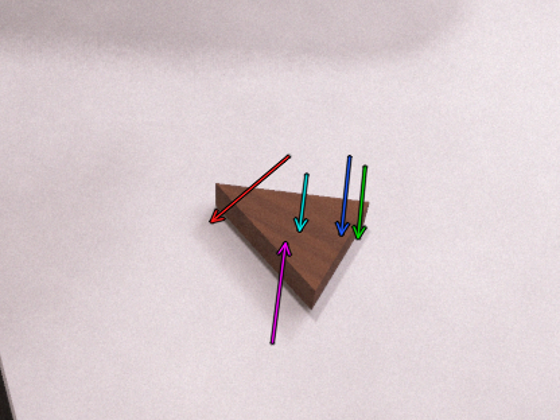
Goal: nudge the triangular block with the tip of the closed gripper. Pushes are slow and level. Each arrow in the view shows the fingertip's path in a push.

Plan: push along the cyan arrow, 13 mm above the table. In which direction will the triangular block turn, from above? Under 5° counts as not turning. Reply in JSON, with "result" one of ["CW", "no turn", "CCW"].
{"result": "no turn"}

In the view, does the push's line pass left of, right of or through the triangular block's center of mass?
Through it

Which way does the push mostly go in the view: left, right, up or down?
down

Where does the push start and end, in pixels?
From (306, 174) to (299, 230)
